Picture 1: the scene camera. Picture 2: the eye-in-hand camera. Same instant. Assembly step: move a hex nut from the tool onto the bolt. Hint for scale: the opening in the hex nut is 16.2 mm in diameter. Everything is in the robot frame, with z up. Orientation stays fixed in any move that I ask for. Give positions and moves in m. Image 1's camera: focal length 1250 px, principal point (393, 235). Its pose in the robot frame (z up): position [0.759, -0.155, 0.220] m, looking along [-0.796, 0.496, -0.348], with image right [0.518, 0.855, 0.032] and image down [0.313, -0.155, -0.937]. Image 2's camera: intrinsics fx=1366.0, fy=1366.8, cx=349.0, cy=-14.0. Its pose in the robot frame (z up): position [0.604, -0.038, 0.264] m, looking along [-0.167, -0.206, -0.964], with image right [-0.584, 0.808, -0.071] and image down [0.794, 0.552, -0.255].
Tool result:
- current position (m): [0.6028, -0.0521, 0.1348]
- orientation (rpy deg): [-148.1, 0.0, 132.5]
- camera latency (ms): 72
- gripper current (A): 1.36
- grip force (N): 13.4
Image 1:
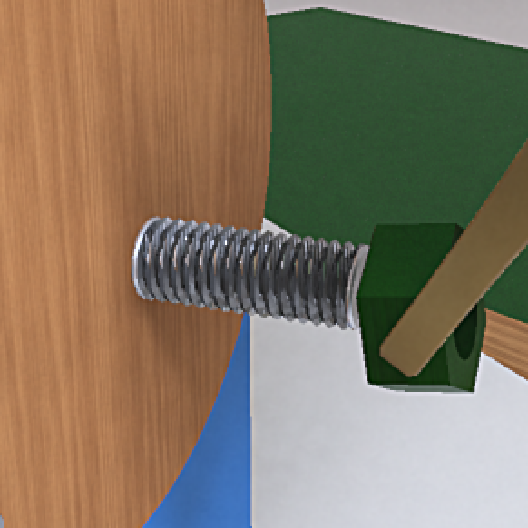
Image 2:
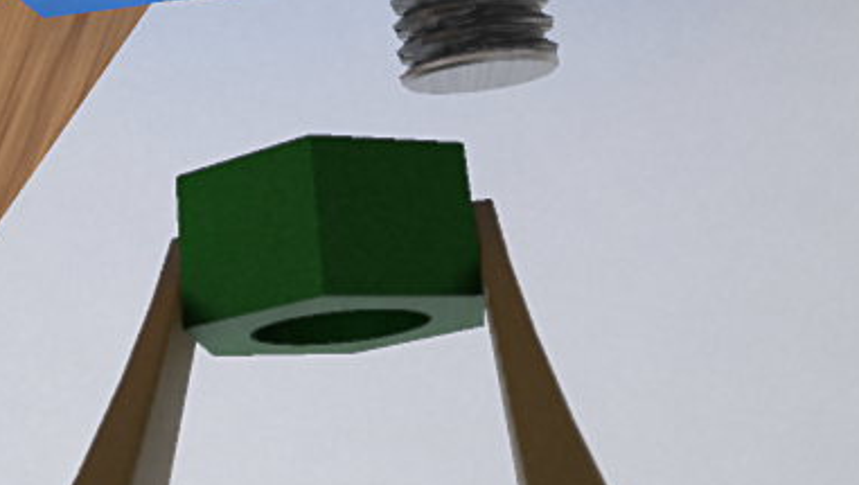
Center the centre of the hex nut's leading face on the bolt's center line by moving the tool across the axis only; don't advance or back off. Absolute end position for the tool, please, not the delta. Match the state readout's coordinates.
[0.5923, -0.0406, 0.1312]
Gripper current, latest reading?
1.36 A
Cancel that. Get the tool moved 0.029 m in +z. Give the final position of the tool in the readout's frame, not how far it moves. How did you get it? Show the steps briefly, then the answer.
Now at [0.6028, -0.0521, 0.1348]
Move by [0.0000, 0.0000, 0.0290]
x: 0.6028 + 0.0000 = 0.6028
y: -0.0521 + 0.0000 = -0.0521
z: 0.1348 + 0.0290 = 0.1638
Answer: [0.6028, -0.0521, 0.1638]
